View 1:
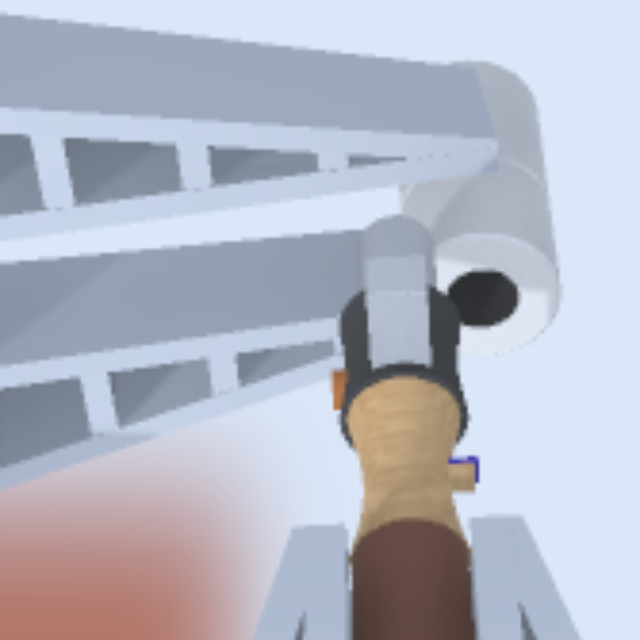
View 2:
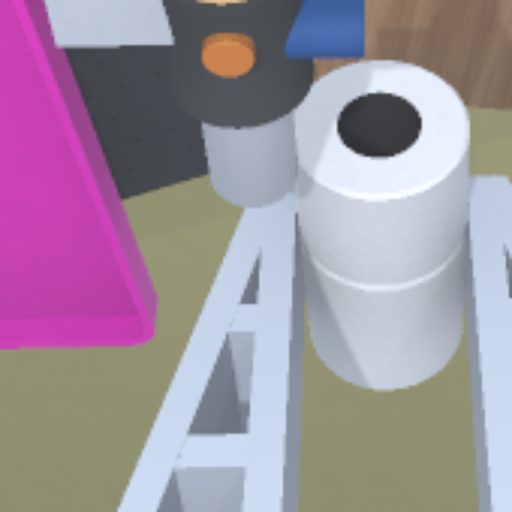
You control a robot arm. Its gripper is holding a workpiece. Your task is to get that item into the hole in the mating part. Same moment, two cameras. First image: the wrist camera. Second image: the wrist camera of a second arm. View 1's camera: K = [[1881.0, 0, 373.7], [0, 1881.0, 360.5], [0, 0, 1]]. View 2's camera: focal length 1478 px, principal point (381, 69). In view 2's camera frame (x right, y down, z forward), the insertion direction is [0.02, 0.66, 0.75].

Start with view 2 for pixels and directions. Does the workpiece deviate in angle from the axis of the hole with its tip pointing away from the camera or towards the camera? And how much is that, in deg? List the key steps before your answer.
If it were straight, the workpiece would be seen about 38° from end-on
It's seen about 39° from end-on
Its back end leans 39 - 38 = 1° away from the camera, so its tip points towards the camera
Answer: 1 deg towards
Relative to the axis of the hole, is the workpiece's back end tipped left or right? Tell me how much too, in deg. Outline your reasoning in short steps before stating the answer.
Tip at (254, 174)
10 mm back along its center line: (245, 99)
If it were straight, that would be at (244, 100)
The difference has a component of 0.8 px right
At about 12.1 px/mm, that's 0.8 / 12.1 = 0.1 mm
Its back end leans asin(0.1 / 10) = 1° that way, so its tip points left
Answer: 1 deg right
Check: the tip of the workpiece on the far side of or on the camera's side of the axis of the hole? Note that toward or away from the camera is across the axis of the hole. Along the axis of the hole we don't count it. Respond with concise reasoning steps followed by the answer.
View 2: tip at (254, 174), hole at (379, 124)
View 1: tip at (396, 244), hole at (482, 299)
Let g be the gap along the axis, d the offset away from view 2's camera, and s the offset to the right in view 2
s ≈ -11.6 mm
In view 2 it looks -4.0 mm out along the axis: 0.64 g + 0.77 d + 0.05 s = -4.0
In view 1 it looks -8.3 mm across the axis (right is positive): 1.0 d + 0.03 s = -8.3
Solving: g = 4.2 mm, d = -8.0 mm
Answer: camera's side
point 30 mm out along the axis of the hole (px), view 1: (497, 496)
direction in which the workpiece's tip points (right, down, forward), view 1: [-0.02, -0.65, 0.76]
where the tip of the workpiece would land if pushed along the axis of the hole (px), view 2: (258, 202)
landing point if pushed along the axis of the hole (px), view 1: (395, 220)
